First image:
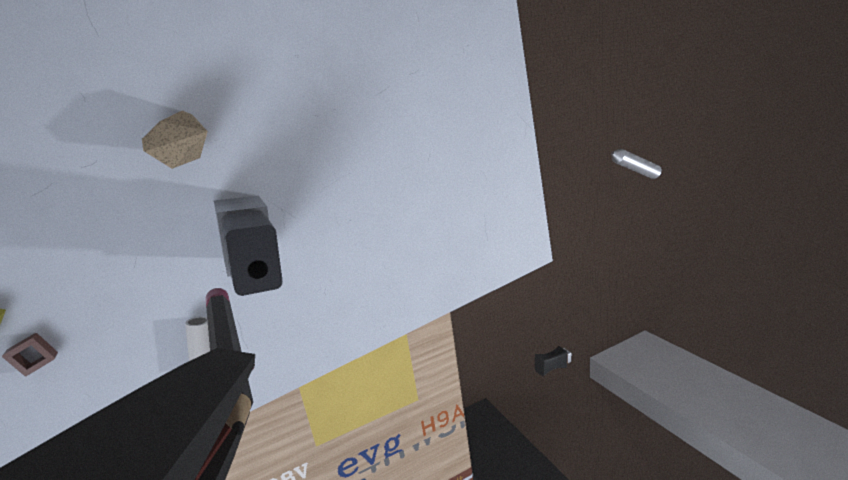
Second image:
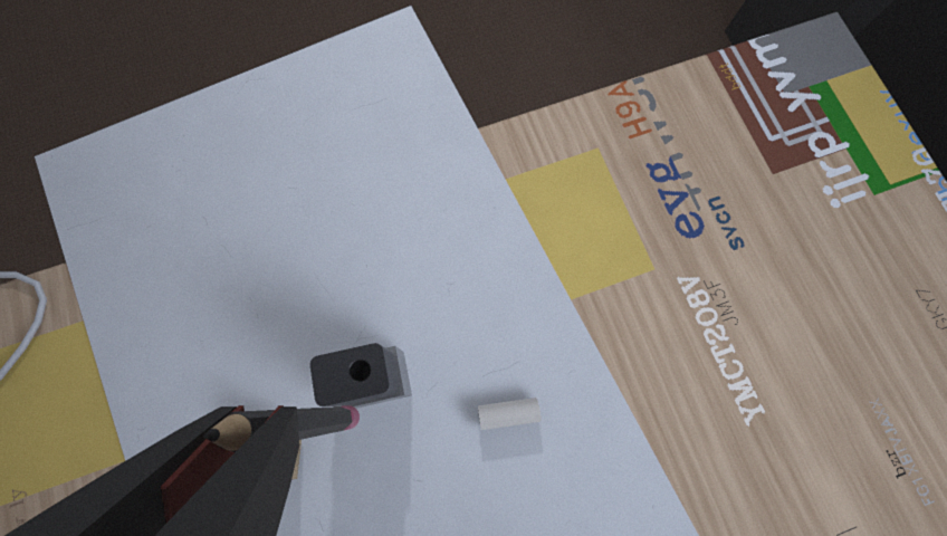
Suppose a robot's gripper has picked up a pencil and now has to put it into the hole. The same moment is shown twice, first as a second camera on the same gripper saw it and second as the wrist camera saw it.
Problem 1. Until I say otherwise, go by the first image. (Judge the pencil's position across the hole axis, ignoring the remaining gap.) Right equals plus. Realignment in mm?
21.4 mm
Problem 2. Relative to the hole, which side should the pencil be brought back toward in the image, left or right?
Right
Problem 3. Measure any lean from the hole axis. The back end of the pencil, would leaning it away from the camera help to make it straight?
Yes
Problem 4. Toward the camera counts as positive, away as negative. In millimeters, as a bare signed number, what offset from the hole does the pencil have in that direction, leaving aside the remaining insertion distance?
3.5
